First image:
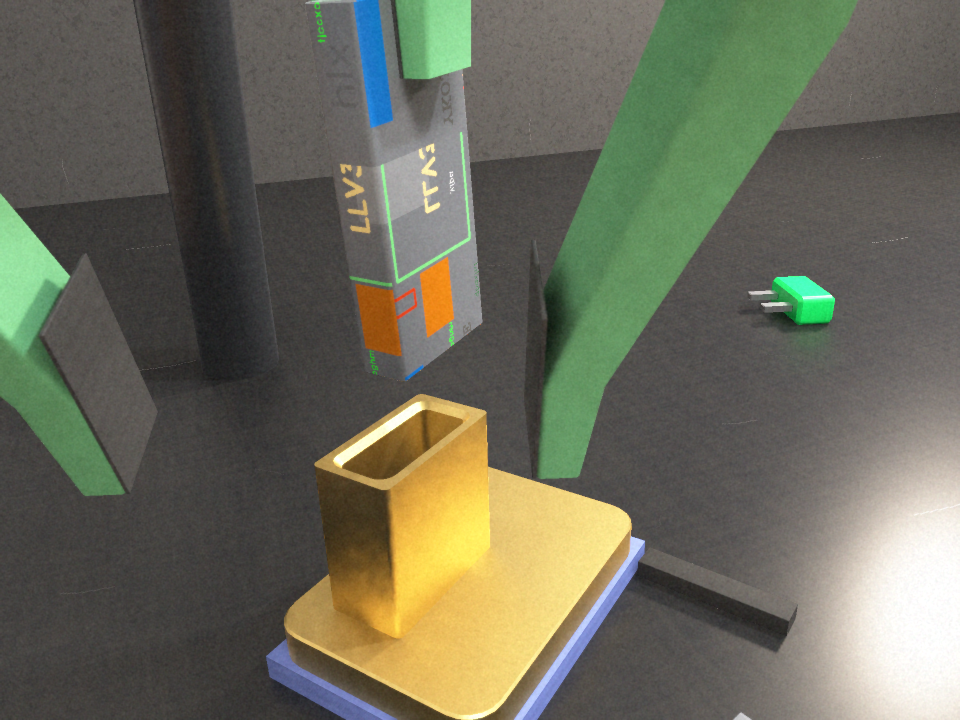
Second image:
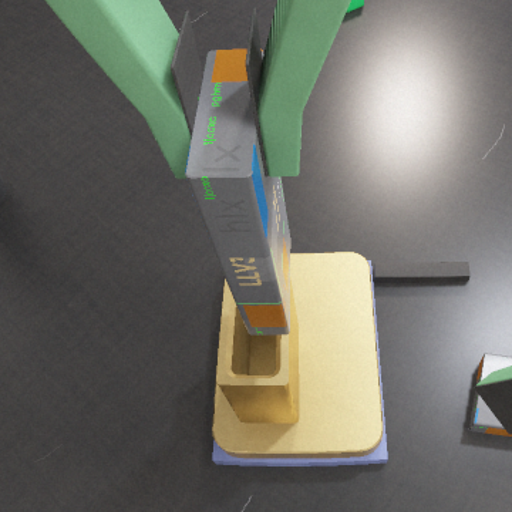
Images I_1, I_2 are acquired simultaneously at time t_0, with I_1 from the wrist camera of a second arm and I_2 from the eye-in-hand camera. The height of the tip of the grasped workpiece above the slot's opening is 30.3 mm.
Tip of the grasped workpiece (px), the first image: [426, 345]
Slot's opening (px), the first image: [405, 436]
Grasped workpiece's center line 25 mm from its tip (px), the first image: [416, 258]
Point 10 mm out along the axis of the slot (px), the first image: [402, 406]
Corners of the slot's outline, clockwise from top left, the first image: [336, 461], [423, 402], [466, 414], [383, 477]
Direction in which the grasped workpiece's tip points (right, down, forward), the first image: [0.07, 0.88, 0.47]
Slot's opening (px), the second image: [254, 324]
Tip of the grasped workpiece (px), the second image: [270, 283]
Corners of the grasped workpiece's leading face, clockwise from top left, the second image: [252, 236], [290, 235], [289, 335], [247, 335]
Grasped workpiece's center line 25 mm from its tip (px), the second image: [260, 247]
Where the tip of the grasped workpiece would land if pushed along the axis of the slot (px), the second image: [279, 323]
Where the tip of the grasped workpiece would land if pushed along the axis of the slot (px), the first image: [432, 443]

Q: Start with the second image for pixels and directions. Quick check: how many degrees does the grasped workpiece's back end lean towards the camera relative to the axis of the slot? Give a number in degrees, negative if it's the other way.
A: +5

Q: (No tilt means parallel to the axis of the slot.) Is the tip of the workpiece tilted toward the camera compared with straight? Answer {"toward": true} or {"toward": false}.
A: {"toward": false}

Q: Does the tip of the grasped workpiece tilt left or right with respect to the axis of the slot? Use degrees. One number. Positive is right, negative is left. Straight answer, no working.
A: +1

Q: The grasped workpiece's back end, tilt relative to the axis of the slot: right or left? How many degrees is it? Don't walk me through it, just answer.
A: 1 degree left

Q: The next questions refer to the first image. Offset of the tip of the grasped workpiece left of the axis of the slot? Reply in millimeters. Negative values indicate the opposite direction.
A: -7.7
